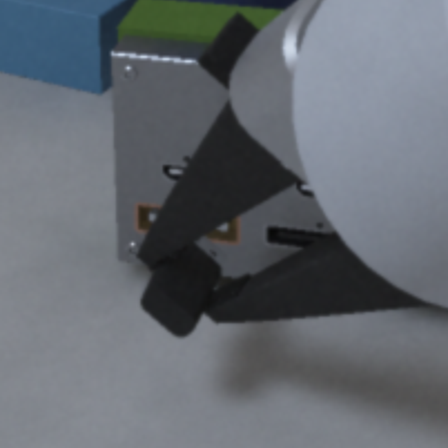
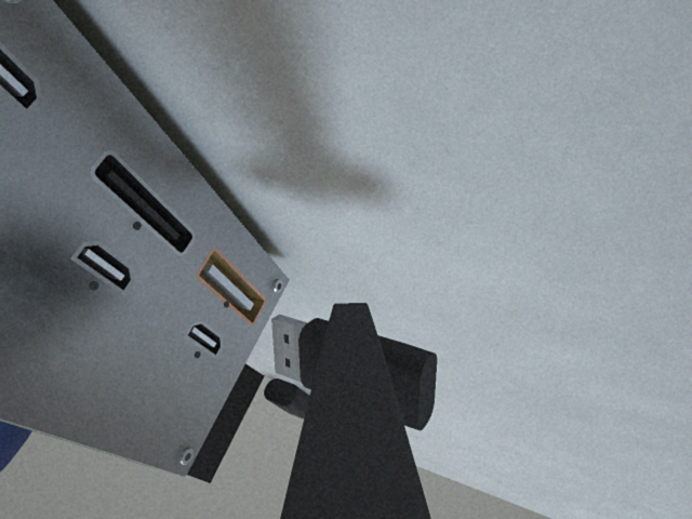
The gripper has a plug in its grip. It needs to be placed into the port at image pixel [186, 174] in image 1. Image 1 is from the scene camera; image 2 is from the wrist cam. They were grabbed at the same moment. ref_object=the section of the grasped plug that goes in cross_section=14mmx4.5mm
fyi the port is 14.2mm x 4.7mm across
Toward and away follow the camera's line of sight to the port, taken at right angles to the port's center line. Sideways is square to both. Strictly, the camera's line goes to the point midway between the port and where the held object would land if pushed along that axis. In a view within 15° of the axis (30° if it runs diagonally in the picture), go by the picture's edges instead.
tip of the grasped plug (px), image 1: (203, 243)
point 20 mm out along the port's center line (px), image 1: (167, 207)
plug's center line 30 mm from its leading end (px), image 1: (175, 299)
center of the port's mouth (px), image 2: (206, 338)
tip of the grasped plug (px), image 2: (278, 341)
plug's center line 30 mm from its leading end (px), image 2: (394, 380)
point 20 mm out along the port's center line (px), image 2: (260, 357)
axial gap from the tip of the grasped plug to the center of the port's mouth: 33 mm
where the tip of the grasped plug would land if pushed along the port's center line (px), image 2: (181, 309)
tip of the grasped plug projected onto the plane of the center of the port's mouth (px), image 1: (233, 186)
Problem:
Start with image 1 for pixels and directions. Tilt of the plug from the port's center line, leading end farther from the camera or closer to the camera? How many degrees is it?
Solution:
farther, 1°
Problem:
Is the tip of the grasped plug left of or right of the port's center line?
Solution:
right
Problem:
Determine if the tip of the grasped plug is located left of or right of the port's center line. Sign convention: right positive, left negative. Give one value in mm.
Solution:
13
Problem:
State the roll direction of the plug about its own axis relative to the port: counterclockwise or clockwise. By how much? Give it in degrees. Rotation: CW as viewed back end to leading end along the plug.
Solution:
clockwise, 40°
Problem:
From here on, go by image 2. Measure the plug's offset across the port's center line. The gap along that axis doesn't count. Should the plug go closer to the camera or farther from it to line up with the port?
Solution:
Farther
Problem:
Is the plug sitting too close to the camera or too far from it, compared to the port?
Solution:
Too close
